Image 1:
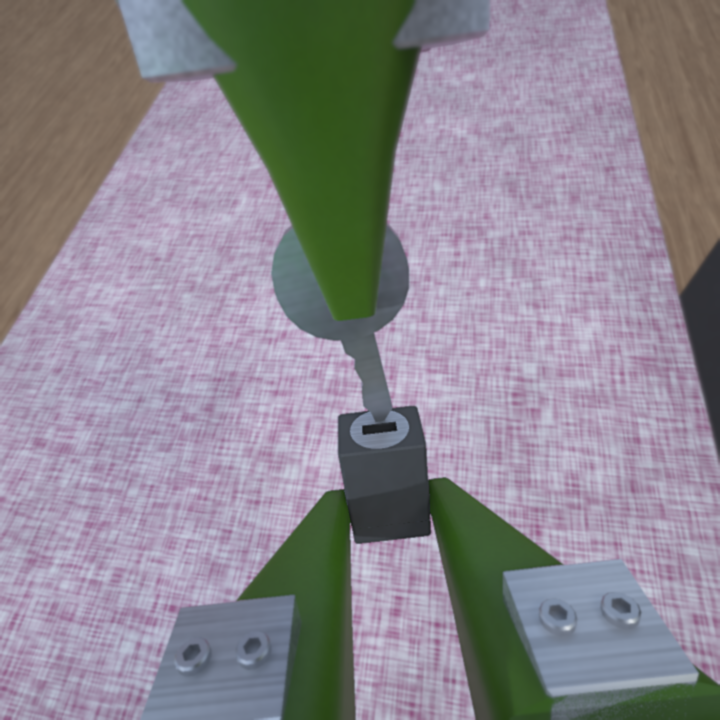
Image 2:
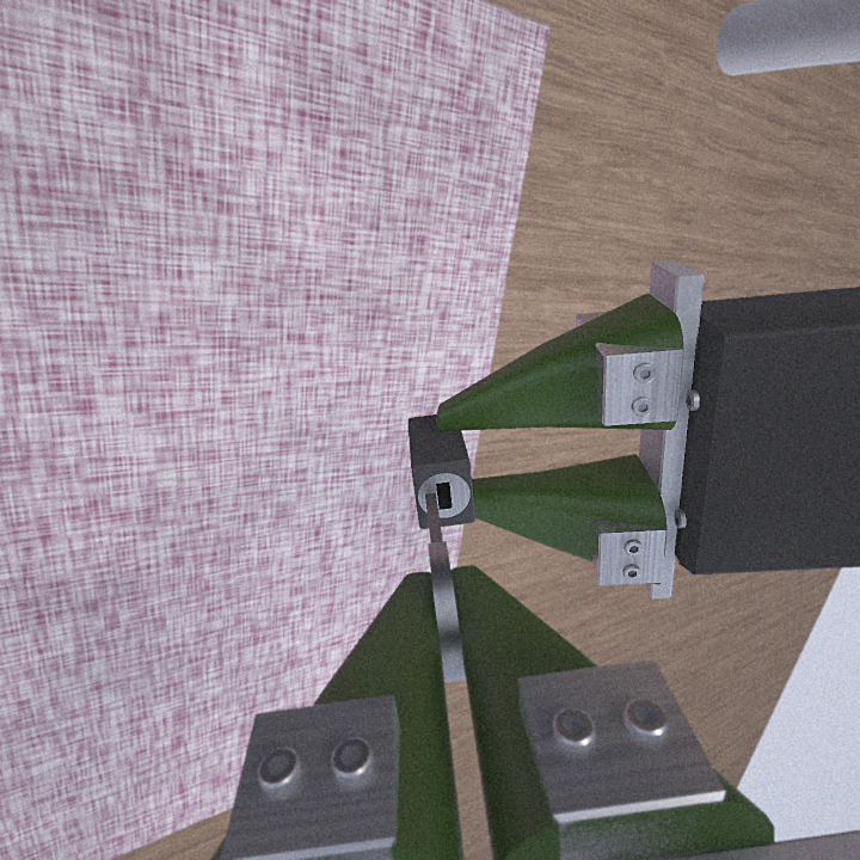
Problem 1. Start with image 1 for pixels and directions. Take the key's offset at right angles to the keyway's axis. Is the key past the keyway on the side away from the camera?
Yes
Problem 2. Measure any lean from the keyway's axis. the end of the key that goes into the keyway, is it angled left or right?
right
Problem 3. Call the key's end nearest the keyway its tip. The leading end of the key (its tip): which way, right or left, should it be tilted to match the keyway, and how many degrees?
Left, 7°
